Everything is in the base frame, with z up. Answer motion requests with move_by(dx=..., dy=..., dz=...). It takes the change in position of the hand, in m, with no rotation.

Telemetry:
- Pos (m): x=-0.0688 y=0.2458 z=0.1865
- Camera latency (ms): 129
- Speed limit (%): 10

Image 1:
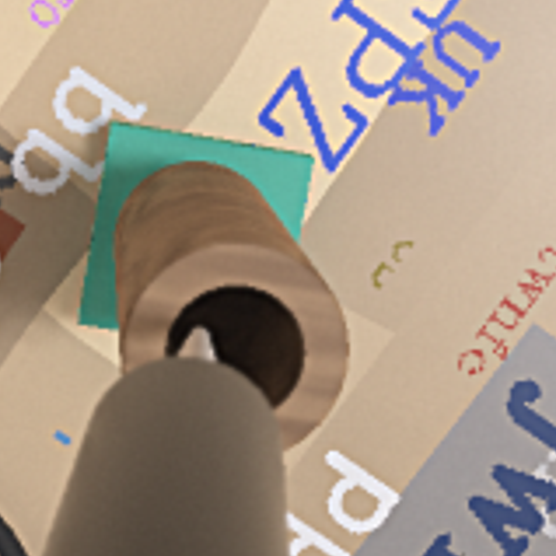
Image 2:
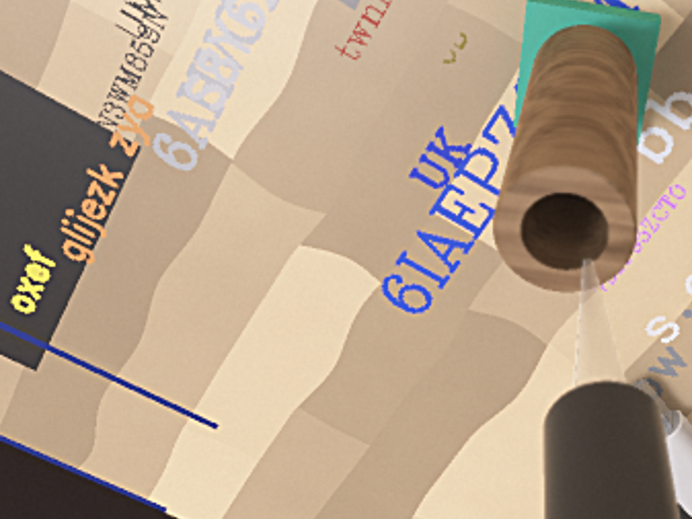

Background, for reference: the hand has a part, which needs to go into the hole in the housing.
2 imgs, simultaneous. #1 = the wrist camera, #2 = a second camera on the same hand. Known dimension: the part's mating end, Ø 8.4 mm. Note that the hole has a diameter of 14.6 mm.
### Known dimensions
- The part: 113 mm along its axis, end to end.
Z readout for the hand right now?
0.1865

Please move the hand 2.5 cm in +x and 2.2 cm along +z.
move_by(dx=0.0250, dy=0.0000, dz=0.0220)

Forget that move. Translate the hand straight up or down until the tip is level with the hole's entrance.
move_by(dx=0.0000, dy=0.0000, dz=-0.0048)
